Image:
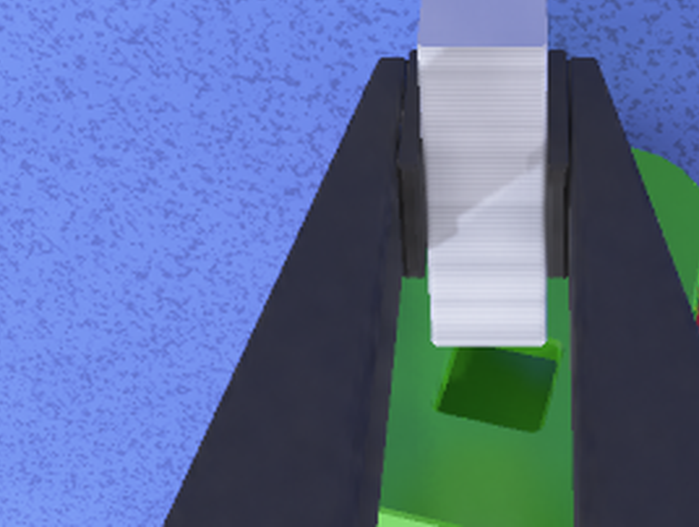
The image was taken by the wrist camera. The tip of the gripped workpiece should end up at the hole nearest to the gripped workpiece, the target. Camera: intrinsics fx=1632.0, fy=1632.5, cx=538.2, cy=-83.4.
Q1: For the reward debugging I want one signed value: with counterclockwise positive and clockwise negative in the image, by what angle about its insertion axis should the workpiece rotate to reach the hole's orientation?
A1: -13°

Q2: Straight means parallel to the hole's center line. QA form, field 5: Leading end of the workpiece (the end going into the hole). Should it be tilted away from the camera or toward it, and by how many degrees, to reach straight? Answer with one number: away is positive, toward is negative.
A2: 5°

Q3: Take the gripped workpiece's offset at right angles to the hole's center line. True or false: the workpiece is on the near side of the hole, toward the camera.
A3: True

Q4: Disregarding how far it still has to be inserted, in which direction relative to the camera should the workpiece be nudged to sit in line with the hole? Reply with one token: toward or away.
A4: away

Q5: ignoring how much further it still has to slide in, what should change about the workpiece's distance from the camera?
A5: make it farther

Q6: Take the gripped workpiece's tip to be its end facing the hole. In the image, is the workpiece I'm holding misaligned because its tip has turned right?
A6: Yes

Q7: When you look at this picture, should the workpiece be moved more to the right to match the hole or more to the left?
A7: right

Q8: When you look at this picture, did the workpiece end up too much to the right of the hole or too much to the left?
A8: left
